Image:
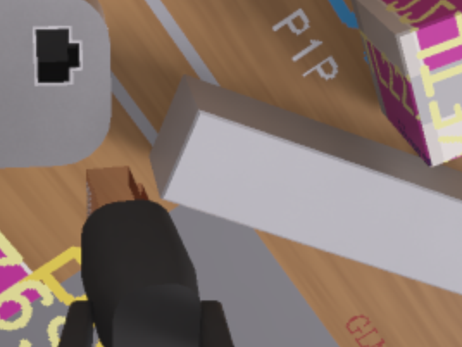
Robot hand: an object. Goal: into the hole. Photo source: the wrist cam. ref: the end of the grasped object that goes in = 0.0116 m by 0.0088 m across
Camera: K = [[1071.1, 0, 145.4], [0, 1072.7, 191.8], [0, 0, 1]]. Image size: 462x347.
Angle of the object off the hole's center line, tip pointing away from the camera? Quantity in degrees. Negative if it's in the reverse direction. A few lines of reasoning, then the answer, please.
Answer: Tip at (107, 199)
30 mm back along its center line: (148, 310)
If it were straight, that would be at (122, 295)
The difference has a component of 19.4 px away from the camera
At about 6.5 px/mm, that's 19.4 / 6.5 = 3.0 mm
Its back end leans asin(3.0 / 30) = 6° that way, so its tip points toward the camera
So: -6
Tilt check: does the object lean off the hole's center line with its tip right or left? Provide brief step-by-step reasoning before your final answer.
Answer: Tip at (107, 199)
30 mm back along its center line: (148, 310)
If it were straight, that would be at (122, 295)
The difference has a component of 24.5 px right
At about 7.53 px/mm, that's 24.5 / 7.53 = 3.3 mm
Its back end leans asin(3.3 / 30) = 6° that way, so its tip points left
So: Left
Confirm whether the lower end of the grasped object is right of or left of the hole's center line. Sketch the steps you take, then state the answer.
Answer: Tip at (107, 199), hole at (53, 56)
Gap along the axis ≈ 73.3 mm
Pushed straight in, it lands at (84, 57)
Its miss has a component of 30.9 px right
Scale that way ≈ 4.58 px/mm
Offset = 30.9 / 4.58 = 6.7 mm
So: Right
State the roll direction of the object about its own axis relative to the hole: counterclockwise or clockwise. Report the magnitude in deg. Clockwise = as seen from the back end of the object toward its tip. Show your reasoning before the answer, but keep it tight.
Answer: Across its tip, its midline runs from (79, 201) to (134, 196)
Matched to the hole, that would run from (79, 201) to (134, 196)
So it's rolled about 0°
So: 0°
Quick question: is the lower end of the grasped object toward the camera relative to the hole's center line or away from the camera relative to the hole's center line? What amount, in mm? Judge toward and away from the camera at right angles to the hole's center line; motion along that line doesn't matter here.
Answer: Away, 1.2 mm
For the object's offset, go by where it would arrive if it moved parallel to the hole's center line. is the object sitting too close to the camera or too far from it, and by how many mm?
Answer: too far from the camera, 1.2 mm
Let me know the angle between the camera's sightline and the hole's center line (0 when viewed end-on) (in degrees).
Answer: 17°
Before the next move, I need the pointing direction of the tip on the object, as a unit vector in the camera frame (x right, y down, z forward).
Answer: [-0.22, -0.49, 0.85]
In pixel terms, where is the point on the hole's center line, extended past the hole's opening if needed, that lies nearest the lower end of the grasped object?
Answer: (63, 197)
